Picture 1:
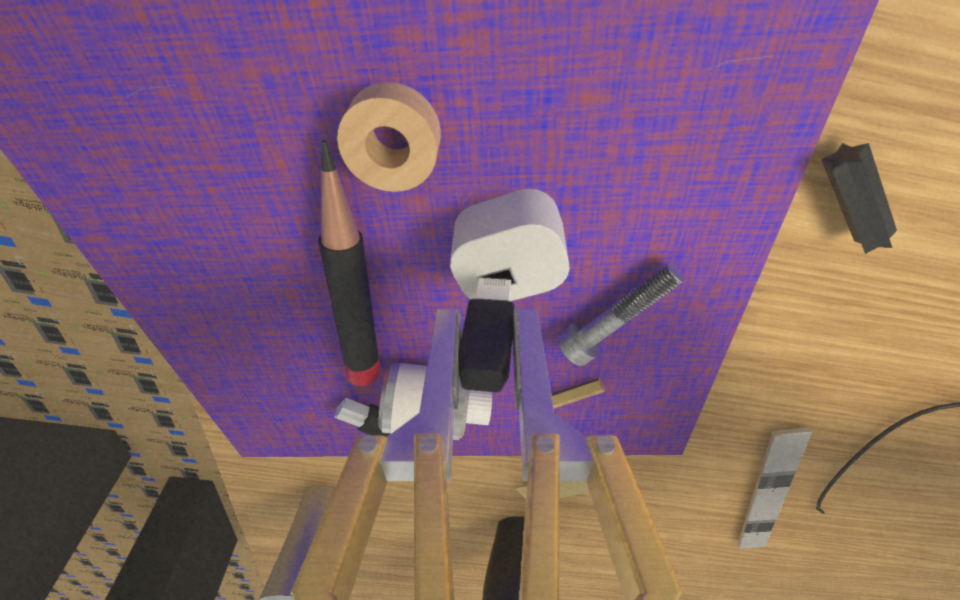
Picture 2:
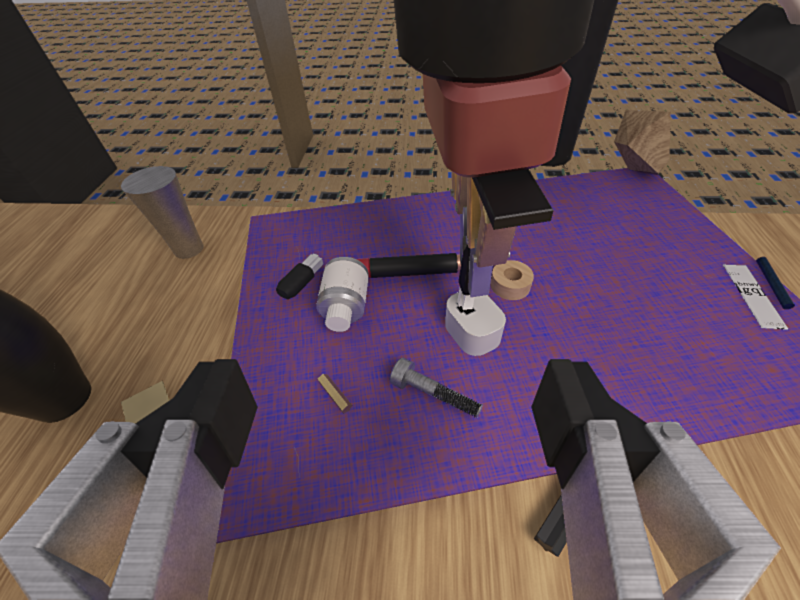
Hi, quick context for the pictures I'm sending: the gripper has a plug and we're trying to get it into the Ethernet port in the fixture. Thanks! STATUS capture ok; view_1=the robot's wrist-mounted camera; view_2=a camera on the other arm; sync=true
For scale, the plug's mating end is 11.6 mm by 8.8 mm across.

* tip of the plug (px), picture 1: (495, 285)
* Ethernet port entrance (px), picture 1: (496, 280)
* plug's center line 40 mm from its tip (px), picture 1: (483, 364)
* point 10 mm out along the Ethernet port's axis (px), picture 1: (496, 298)
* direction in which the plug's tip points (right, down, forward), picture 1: [0.10, -0.63, 0.77]
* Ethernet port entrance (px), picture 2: (465, 306)
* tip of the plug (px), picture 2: (465, 303)
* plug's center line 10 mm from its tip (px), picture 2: (467, 293)
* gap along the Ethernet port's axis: 2.8 mm
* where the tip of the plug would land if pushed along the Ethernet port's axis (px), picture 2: (465, 306)
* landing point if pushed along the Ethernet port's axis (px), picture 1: (495, 280)

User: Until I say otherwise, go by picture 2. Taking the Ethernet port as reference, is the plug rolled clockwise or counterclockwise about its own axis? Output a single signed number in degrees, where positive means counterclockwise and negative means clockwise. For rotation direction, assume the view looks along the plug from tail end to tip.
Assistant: -21

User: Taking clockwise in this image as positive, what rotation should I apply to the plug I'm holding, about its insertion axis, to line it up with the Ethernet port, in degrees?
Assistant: -21°

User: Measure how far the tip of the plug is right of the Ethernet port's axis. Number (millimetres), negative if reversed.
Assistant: -0.4

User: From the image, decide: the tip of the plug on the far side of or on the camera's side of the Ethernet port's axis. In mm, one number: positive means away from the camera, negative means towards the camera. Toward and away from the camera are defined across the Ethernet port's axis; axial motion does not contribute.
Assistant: 0.6
